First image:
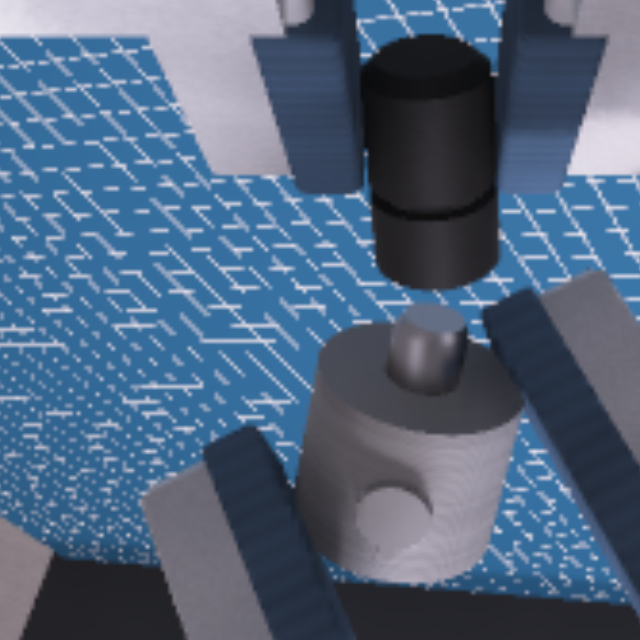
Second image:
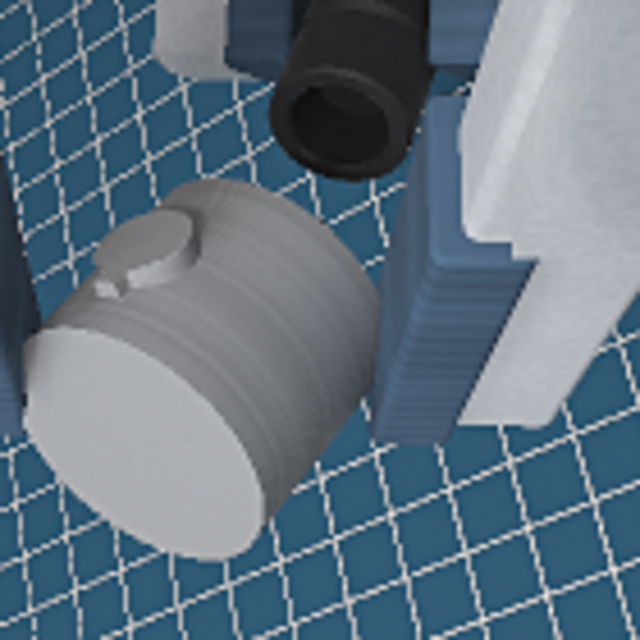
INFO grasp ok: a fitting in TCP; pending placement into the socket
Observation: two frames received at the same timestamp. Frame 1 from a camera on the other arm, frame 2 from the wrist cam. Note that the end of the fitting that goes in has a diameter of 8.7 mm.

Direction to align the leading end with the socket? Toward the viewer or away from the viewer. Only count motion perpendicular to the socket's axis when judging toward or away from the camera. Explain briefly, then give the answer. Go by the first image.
The first image: leading end at [435, 317], socket at [438, 258]
The second image: leading end at [309, 244], socket at [338, 129]
Let g be the gap along the axis, d the offset away from the first image's camera, and s the offset to the right in the first image
s ≈ -0.8 mm
In the first image it looks 6.7 mm out along the axis: 0.84 g - 0.54 d = 6.7
In the second image it looks 10.3 mm out along the axis: 0.68 g + 0.65 d - 0.34 s = 10.3
Solving: g = 10.7 mm, d = 4.2 mm
Answer: toward
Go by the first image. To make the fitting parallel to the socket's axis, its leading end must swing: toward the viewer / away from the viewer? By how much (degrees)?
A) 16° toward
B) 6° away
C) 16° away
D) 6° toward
D
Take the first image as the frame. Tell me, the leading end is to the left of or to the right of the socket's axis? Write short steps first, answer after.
Leading end at [435, 317], socket at [438, 258]
Gap along the axis ≈ 10.7 mm
Pushed straight in, it lands at [429, 238]
Its miss has a component of 7.0 px to the left
Scale that way ≈ 9.22 px/mm
Offset = 7.0 / 9.22 = 0.8 mm
Answer: left
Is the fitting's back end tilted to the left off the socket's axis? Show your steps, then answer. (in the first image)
Leading end at [435, 317]
20 mm back along its center line: [403, 462]
If it were straight, that would be at [444, 453]
The difference has a component of 41.6 px to the left
At about 8.37 px/mm, that's 41.6 / 8.37 = 5.0 mm
Its back end leans asin(5.0 / 20) = 14° that way, so its leading end points to the right
Answer: yes
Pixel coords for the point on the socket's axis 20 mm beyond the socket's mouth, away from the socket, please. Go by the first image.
[447, 404]
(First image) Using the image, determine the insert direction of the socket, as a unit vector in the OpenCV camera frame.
[-0.06, -0.86, -0.50]
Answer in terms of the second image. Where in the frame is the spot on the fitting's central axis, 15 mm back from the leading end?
[219, 348]
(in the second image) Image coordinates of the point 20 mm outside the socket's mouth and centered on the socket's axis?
[279, 284]
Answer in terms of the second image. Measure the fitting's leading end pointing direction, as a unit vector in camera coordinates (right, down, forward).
[0.55, -0.64, 0.54]
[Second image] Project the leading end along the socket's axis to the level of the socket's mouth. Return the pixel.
[339, 164]
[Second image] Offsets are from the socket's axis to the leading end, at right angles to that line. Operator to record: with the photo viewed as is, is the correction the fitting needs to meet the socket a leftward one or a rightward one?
Leftward
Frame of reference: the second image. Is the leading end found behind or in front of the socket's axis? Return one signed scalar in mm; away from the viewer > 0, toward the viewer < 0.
4.1
